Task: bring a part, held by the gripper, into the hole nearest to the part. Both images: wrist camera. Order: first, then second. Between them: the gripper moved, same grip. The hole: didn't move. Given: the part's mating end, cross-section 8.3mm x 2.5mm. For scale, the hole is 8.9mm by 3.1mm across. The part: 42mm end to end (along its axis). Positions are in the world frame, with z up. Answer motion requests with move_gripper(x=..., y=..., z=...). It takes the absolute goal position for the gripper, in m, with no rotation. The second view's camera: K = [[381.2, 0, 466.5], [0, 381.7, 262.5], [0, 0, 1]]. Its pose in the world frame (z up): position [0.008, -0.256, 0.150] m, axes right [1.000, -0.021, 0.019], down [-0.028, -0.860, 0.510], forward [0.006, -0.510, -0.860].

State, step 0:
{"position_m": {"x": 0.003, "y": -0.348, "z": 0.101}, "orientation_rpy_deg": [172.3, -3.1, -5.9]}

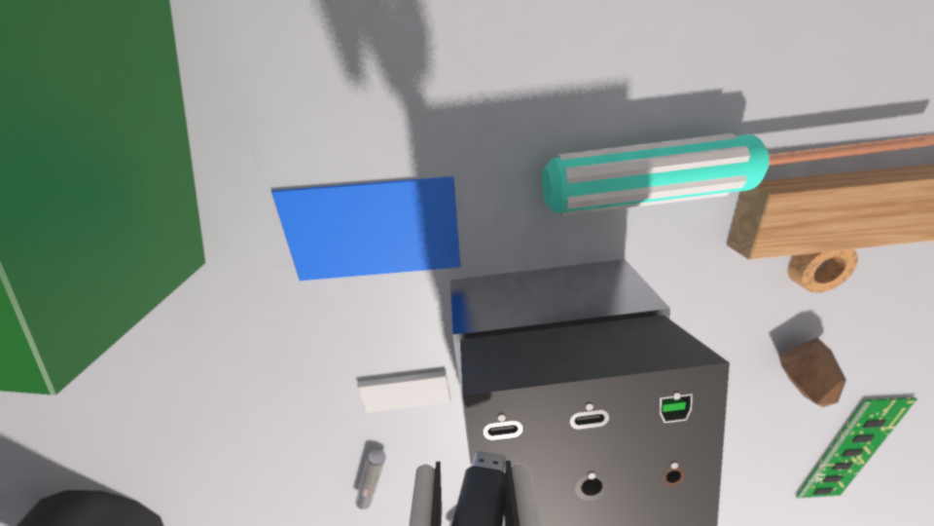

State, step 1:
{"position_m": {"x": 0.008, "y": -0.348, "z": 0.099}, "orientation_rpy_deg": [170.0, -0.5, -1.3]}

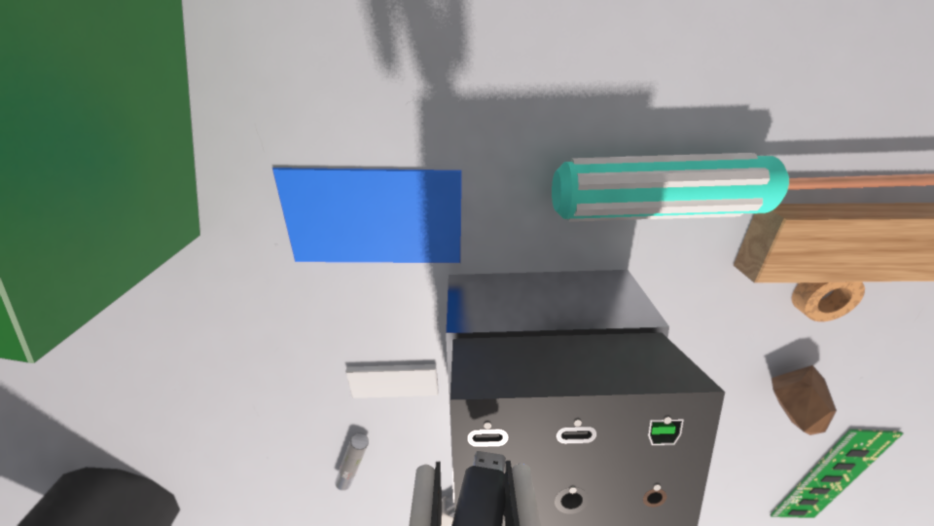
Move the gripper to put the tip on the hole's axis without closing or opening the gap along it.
move_gripper(x=0.008, y=-0.347, z=0.099)
